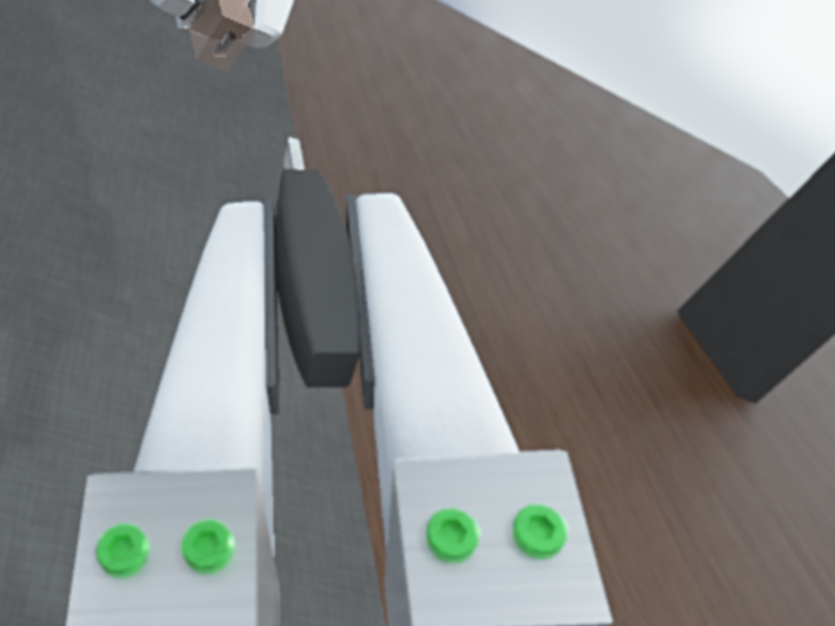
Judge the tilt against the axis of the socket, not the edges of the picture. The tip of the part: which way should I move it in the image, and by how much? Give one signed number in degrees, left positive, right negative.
5°

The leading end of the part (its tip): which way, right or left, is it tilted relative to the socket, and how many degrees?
Right, 5°

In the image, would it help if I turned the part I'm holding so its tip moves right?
No

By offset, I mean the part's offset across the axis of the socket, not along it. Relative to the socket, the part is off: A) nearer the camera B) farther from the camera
B

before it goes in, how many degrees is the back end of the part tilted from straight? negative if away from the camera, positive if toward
+5°

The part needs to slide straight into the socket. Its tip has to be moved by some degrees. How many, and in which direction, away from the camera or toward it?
5 degrees, toward the camera.

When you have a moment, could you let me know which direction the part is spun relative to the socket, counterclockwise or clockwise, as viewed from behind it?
Counterclockwise

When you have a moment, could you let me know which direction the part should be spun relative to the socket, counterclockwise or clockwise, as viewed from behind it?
Clockwise

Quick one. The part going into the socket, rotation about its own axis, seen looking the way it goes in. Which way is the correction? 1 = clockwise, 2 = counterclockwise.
1

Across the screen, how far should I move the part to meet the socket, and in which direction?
6.0 mm to the left
